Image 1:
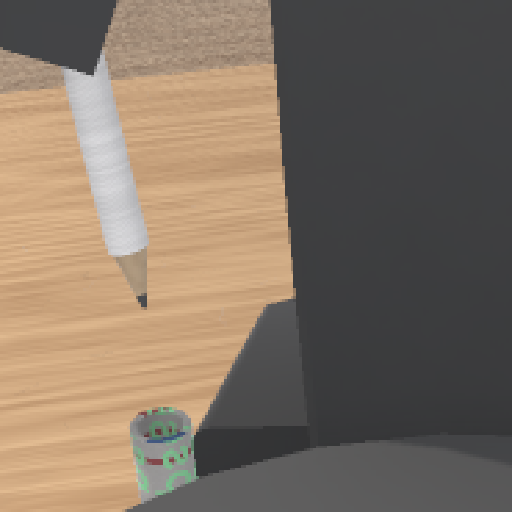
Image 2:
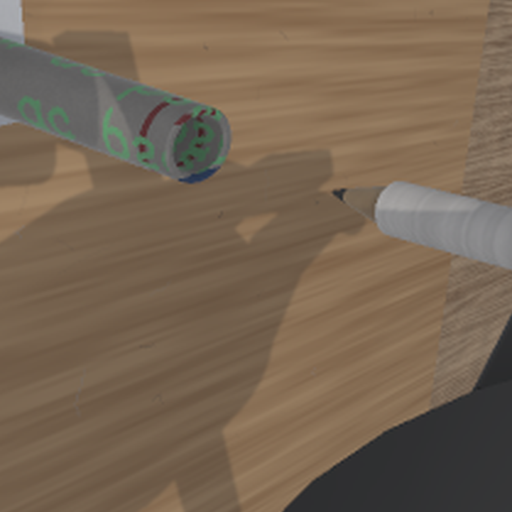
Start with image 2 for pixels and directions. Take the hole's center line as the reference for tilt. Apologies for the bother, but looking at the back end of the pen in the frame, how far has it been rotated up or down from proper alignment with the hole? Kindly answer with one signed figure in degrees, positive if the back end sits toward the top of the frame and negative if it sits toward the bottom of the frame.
+3°
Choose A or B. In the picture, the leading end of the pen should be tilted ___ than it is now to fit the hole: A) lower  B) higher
B
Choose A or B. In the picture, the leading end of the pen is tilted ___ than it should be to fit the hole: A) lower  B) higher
A
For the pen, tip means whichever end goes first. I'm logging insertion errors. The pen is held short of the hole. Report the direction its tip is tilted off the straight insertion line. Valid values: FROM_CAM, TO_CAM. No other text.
FROM_CAM
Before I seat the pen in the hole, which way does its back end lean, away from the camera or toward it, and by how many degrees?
Toward the camera, by 10 degrees.
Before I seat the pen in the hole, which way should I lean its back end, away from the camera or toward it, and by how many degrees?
Away from the camera, by 10 degrees.
